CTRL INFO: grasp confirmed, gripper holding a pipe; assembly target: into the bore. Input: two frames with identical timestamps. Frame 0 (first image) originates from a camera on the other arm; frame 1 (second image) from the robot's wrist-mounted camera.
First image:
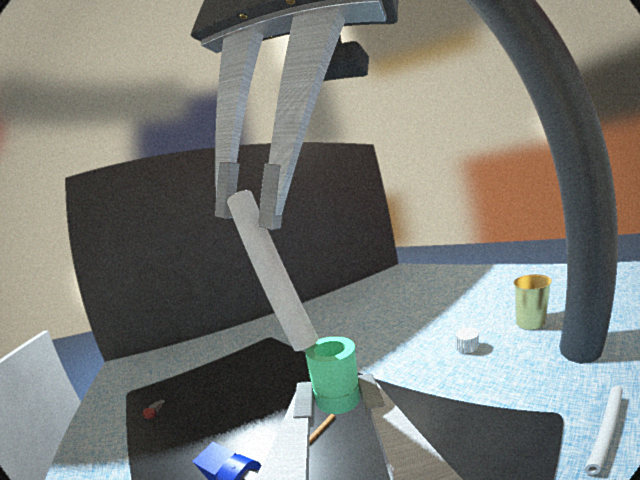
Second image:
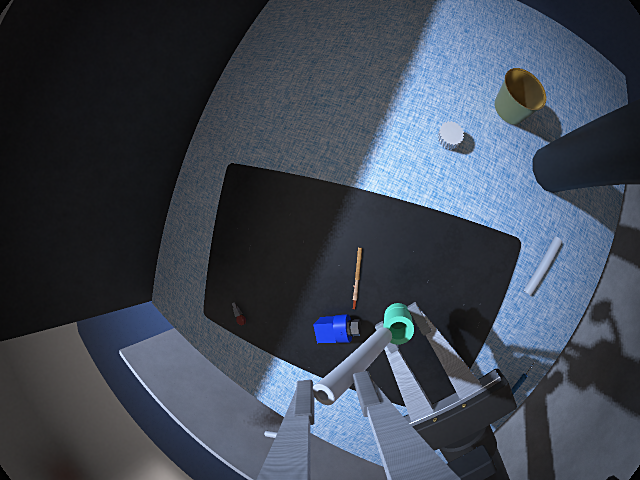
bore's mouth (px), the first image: (329, 348)
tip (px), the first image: (306, 344)
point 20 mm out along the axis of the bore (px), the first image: (324, 315)
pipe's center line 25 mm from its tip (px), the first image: (286, 304)
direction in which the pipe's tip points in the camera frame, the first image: [0.43, 0.90, -0.08]
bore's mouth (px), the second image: (398, 330)
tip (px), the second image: (383, 335)
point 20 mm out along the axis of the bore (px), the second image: (399, 340)
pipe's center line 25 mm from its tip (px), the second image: (372, 348)
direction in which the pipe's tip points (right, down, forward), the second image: [0.58, -0.06, 0.81]
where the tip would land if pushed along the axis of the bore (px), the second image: (384, 334)
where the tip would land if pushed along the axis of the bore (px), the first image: (307, 348)
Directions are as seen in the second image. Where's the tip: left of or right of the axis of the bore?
left
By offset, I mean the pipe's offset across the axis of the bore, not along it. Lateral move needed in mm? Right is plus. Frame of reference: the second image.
12.7 mm
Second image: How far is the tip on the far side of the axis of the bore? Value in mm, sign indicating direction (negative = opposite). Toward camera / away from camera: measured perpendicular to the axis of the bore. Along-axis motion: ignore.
2.9
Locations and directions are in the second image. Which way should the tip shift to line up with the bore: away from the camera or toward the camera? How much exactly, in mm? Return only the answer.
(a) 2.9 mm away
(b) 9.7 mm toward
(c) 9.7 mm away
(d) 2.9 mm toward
d
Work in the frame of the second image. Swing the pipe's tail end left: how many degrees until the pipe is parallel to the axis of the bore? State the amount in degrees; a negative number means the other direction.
-19
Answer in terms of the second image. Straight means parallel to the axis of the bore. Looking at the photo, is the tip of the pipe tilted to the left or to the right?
To the right.
